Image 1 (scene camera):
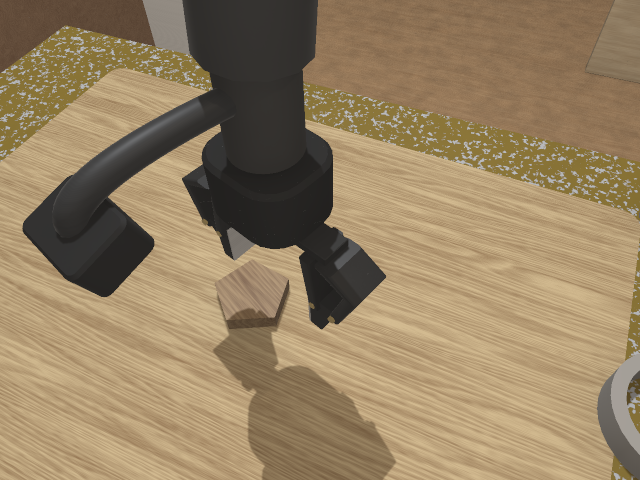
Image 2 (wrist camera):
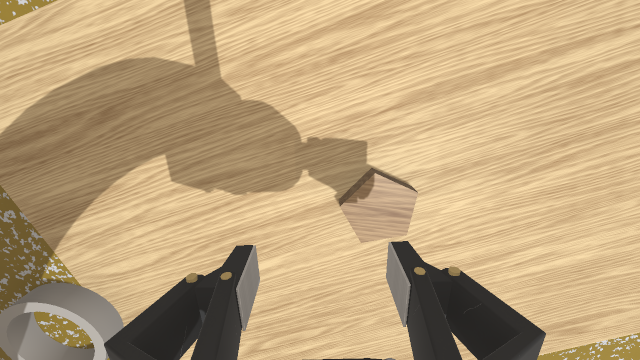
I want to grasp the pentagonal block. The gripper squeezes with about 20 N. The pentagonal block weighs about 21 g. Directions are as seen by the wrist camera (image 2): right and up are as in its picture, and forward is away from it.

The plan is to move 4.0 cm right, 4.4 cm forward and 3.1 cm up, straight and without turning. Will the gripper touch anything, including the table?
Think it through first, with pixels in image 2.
Path of the gripper's tip: [322, 261] to [378, 199]
Height above the table: 8.1 cm to 2.9 cm
Nothing is in the way.
Answer: No

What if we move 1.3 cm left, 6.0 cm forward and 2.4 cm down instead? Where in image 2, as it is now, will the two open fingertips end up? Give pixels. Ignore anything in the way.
[259, 269] and [350, 267]

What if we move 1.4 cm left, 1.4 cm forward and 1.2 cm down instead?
[240, 276] and [357, 273]
